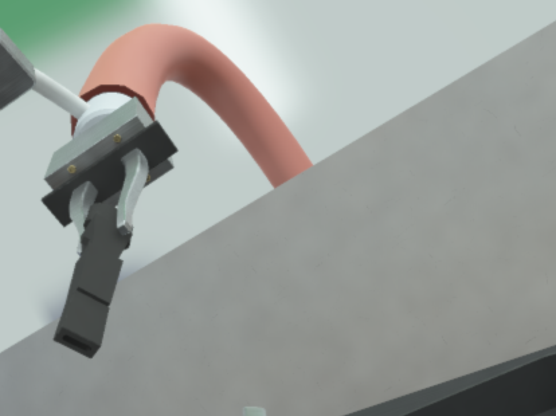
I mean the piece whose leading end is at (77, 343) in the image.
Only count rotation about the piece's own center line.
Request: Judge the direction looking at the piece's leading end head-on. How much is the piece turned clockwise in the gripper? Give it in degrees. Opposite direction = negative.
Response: -23

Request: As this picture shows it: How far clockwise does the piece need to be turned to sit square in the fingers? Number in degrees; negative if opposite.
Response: 23

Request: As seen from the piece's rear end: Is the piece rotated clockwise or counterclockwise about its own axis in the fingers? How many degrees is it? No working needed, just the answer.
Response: Clockwise, 23°
